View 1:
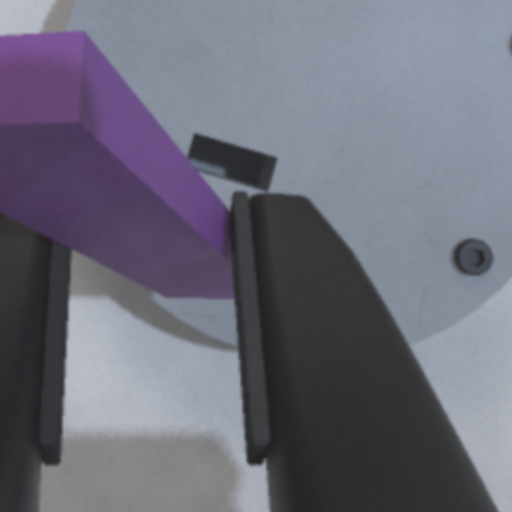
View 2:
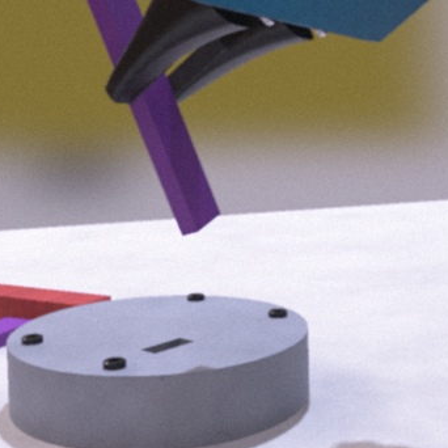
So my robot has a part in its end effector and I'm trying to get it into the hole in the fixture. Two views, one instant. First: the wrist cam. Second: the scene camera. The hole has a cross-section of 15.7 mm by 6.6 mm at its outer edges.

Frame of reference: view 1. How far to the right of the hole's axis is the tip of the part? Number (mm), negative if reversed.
-4.5
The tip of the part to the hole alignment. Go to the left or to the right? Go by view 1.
Right
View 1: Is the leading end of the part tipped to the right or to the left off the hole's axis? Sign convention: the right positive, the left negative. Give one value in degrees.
13
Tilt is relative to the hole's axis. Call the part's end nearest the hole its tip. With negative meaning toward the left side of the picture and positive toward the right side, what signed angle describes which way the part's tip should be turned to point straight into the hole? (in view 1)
-13°
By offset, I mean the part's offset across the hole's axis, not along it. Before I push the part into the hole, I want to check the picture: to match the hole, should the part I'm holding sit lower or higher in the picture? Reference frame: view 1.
higher
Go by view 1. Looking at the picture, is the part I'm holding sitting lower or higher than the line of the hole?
lower
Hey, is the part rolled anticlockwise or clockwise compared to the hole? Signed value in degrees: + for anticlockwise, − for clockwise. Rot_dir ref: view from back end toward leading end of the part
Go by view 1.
17
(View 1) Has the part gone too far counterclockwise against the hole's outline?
Yes
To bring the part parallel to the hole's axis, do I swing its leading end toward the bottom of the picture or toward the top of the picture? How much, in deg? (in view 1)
Up, 16°
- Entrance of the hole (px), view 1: (230, 162)
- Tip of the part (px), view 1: (218, 279)
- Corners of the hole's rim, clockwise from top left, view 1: (193, 132), (278, 157), (268, 192), (183, 167)
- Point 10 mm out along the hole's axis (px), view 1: (234, 164)
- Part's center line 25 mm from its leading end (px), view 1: (182, 251)
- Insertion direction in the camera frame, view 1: [0.03, 0.07, 1.00]
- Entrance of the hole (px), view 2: (167, 345)
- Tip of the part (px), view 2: (201, 225)
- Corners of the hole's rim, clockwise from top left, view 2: (139, 349), (179, 337), (194, 341), (154, 353)
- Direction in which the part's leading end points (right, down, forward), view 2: [0.35, 0.93, 0.13]
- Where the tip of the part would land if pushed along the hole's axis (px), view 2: (204, 355)
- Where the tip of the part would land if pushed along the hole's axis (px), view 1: (206, 247)
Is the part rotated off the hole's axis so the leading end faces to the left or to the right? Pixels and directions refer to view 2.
Right
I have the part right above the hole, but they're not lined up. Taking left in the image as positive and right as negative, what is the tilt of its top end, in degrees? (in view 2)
20°
